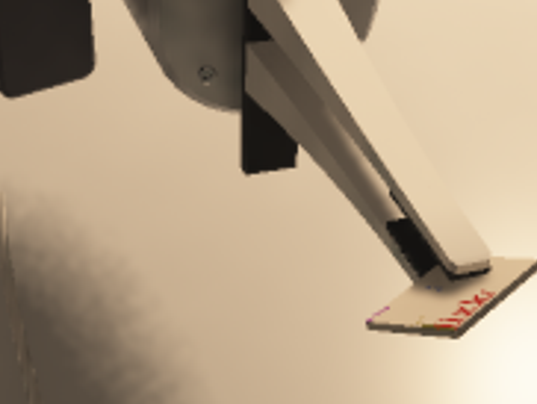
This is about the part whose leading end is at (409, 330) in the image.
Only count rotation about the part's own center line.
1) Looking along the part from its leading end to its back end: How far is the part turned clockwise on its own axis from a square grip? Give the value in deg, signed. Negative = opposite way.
-25

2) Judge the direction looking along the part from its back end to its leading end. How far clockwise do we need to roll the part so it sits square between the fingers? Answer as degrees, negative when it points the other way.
-25

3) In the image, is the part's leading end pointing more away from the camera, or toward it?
toward

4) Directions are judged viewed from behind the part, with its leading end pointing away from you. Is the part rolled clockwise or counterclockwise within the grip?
clockwise
